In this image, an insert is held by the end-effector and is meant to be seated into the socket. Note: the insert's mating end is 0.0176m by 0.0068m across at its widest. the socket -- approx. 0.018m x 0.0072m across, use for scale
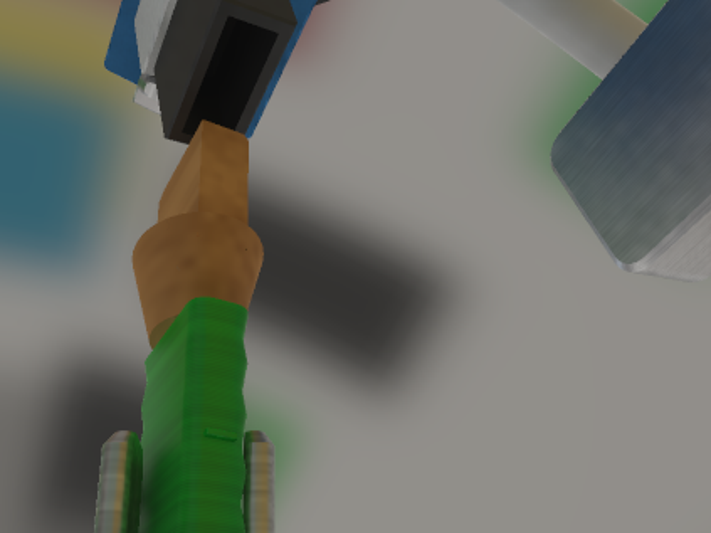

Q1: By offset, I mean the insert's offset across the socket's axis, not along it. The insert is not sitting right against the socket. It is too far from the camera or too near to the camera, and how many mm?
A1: Too far from the camera, by 9.5 mm.

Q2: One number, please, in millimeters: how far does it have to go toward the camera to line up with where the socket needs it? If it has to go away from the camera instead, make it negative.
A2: +9.5 mm

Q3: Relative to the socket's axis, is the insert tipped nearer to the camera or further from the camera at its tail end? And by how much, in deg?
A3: further, 8 degrees

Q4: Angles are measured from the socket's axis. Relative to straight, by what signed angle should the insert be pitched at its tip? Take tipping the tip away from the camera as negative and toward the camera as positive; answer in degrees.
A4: -8°

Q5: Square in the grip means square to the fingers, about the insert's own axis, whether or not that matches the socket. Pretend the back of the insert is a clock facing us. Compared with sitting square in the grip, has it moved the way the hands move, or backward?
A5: It has moved the way the hands move, 26°.

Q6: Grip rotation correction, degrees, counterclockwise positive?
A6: +26°

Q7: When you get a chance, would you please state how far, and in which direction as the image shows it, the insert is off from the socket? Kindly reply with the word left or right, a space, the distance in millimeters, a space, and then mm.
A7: left 5.9 mm

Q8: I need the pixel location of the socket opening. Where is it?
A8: [228, 85]

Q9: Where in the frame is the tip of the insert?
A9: [202, 163]

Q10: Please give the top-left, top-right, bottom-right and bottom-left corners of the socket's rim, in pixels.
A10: [228, 15], [279, 33], [227, 145], [181, 132]

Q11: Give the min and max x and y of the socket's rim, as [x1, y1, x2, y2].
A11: [181, 15, 279, 145]

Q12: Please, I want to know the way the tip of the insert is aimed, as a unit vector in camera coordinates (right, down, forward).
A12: [0.00, -0.90, 0.43]

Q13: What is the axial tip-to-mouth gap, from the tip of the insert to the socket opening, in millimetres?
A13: 2.9 mm

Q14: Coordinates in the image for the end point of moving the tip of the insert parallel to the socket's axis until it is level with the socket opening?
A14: [199, 151]

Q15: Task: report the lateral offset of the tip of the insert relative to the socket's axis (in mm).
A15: 11.2 mm
